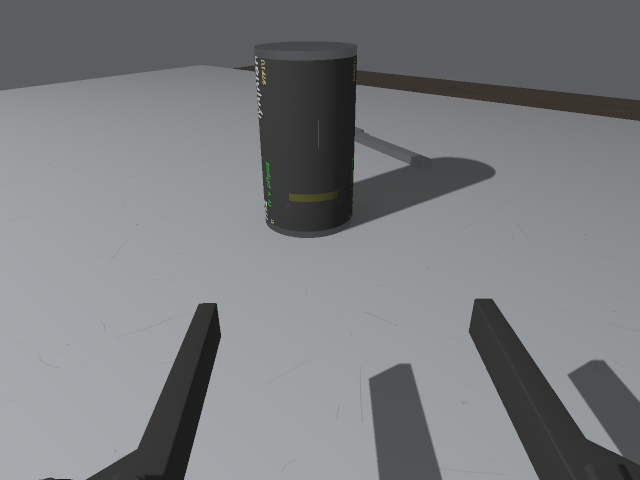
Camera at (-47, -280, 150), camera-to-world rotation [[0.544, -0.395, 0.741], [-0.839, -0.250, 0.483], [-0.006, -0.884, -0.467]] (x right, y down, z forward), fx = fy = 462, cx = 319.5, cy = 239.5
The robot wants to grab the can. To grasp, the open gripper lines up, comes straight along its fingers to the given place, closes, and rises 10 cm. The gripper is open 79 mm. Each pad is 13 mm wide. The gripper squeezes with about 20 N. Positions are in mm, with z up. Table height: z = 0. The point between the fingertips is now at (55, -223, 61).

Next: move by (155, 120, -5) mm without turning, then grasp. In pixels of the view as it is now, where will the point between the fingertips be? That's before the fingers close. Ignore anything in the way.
(307, 150)

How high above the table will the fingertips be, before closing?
56 mm

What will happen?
It's held firmly, and lifts cleanly.

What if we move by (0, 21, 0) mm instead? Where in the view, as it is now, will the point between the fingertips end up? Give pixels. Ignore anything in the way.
(290, 297)

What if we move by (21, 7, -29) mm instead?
(354, 345)

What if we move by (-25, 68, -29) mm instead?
(153, 355)

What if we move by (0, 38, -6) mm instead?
(253, 296)
